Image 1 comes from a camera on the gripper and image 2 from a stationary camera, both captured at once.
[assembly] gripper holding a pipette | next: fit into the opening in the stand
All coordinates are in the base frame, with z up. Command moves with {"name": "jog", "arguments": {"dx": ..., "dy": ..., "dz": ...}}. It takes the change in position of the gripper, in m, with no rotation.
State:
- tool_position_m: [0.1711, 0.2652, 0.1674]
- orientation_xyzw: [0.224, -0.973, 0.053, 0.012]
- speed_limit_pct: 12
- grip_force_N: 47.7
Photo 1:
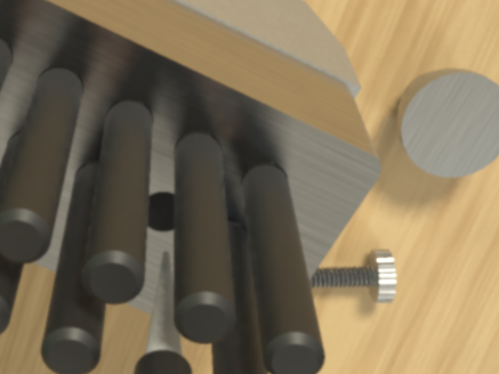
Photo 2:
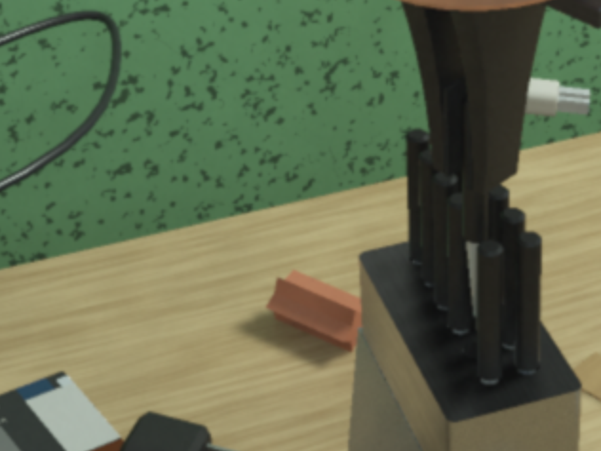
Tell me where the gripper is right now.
[0.1711, 0.2652, 0.1674]
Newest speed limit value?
12%
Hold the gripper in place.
{"name": "jog", "arguments": {"dx": 0.0000, "dy": 0.0000, "dz": 0.0000}}
